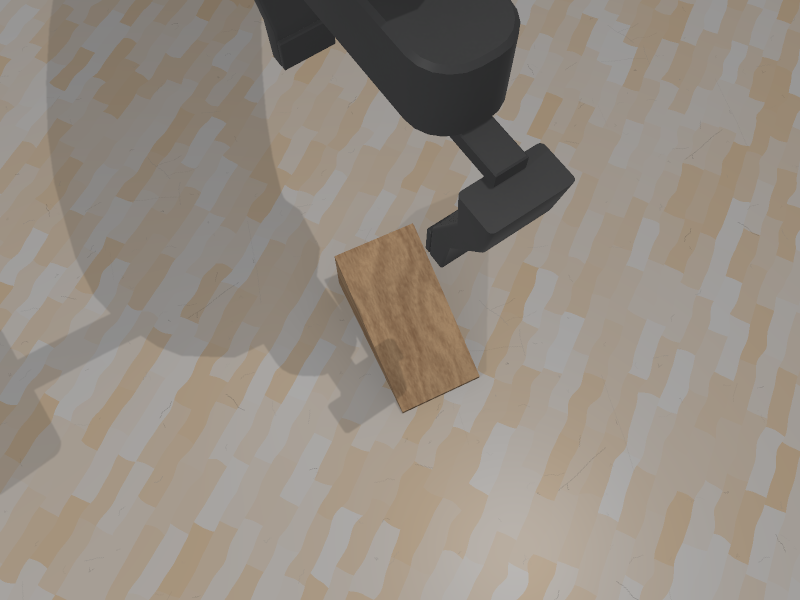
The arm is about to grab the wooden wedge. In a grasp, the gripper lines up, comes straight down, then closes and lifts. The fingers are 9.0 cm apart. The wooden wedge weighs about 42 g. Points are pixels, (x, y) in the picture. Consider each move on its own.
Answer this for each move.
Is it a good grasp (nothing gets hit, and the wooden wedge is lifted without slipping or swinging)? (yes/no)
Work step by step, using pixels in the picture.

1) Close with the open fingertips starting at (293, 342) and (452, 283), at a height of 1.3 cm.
Way in: clear.
The fingers overlap it by 1.5 cm from their tips.
Width at the pads: 4.4 cm
Once gripped, the pads press on it head-on.
Weight: about 42 g
Center of mass: (398, 303), 0.0 cm horizontally from the middle of where it's gripped
The pads can hold that.
Answer: yes

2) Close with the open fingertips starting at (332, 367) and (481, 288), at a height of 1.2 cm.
Way in: clear.
The fingers overlap it by 1.1 cm from their tips.
Width at the pads: 4.5 cm
Once gripped, the pads press on it head-on.
Weight: about 42 g
Center of mass: (398, 303), 1.4 cm horizontally from the middle of where it's gripped
The pads can hold that.
Answer: yes

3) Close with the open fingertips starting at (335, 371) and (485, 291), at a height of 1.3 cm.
Way in: clear.
The fingers overlap it by 0.9 cm from their tips.
Width at the pads: 4.5 cm
Once gripped, the pads press on it about 5° from head-on.
Weight: about 42 g
Center of mass: (398, 303), 1.6 cm horizontally from the middle of where it's gripped
The pads can hold that.
Answer: yes

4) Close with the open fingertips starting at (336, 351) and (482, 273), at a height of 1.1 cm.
Way in: clear.
The fingers overlap it by 1.5 cm from their tips.
Width at the pads: 4.4 cm
Once gripped, the pads press on it head-on.
Weight: about 42 g
Center of mass: (398, 303), 0.7 cm horizontally from the middle of where it's gripped
The pads can hold that.
Answer: yes

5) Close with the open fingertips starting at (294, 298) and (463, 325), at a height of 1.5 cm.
Way in: clear.
The fingers overlap it by 1.7 cm from their tips.
They meet a corner or a slope.
That's too steep for friction to hold.
Answer: no

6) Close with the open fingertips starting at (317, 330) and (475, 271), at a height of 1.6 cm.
Way in: clear.
The fingers overlap it by 1.3 cm from their tips.
Width at the pads: 4.5 cm
Once gripped, the pads press on it head-on.
Weight: about 42 g
Center of mass: (398, 303), 0.1 cm horizontally from the middle of where it's gripped
The pads can hold that.
Answer: yes
